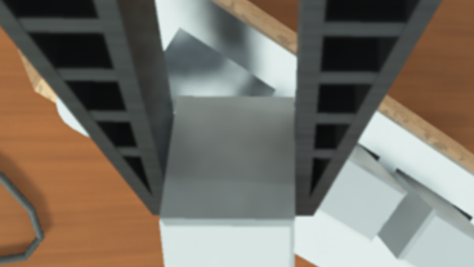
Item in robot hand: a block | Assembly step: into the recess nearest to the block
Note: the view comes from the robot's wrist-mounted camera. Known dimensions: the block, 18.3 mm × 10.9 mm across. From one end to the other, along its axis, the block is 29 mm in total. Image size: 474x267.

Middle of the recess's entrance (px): [208, 89]
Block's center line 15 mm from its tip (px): [232, 182]
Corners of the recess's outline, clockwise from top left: [179, 26], [276, 89], [236, 149], [138, 90]
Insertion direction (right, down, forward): [-0.24, -0.37, 0.90]
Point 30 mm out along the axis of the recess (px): [241, 142]
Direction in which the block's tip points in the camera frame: [-0.01, -0.68, 0.73]
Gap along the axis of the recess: 13 mm
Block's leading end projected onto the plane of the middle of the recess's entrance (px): [222, 99]
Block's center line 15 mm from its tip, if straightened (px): [255, 149]
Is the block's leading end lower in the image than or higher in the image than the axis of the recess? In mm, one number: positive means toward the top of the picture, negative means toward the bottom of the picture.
-2
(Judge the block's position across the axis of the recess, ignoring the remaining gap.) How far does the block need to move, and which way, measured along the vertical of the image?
2 mm toward the top
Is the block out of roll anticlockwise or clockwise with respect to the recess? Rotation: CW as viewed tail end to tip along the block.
Anticlockwise
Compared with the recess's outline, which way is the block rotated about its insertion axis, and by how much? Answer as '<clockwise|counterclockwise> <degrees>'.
counterclockwise 37
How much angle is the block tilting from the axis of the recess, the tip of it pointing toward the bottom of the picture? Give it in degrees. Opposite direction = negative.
-21
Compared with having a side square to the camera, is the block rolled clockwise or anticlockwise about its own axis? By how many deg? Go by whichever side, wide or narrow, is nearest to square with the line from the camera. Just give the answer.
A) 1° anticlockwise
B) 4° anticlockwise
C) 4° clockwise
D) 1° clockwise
B
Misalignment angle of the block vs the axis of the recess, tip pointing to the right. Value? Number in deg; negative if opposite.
+13
